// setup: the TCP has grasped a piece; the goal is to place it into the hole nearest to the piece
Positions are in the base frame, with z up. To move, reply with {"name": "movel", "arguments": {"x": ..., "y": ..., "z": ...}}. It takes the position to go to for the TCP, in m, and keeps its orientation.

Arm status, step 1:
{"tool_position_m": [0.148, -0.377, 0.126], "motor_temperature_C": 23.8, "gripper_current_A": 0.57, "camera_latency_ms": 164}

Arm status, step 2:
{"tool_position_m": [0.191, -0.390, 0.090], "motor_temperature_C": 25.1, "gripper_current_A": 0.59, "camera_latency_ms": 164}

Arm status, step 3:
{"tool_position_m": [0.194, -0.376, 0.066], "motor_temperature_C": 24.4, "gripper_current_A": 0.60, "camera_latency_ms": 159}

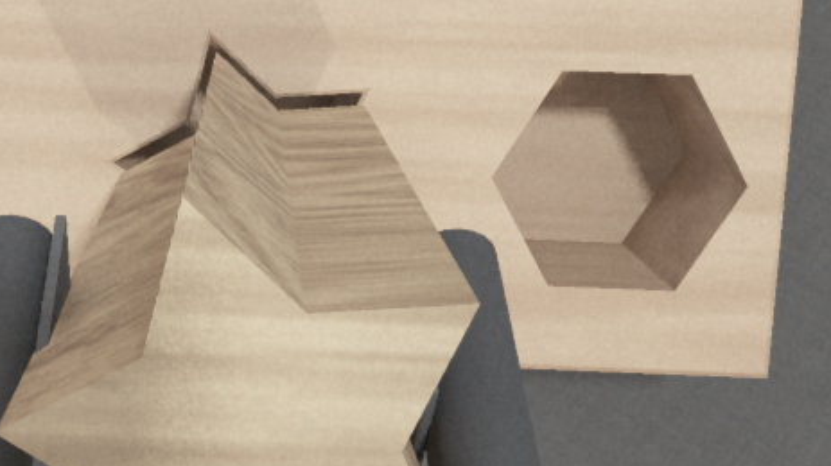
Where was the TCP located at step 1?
[0.148, -0.377, 0.126]
